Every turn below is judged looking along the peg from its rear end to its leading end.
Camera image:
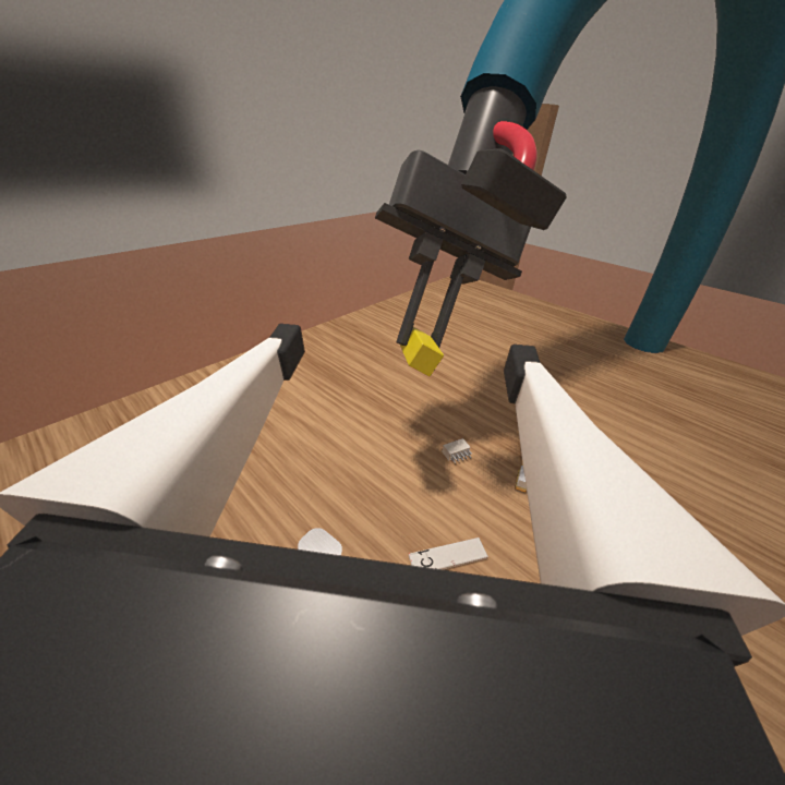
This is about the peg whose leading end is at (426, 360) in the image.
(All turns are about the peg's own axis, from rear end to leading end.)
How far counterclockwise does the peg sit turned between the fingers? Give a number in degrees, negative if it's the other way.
8
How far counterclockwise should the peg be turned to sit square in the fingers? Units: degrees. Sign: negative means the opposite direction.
-8
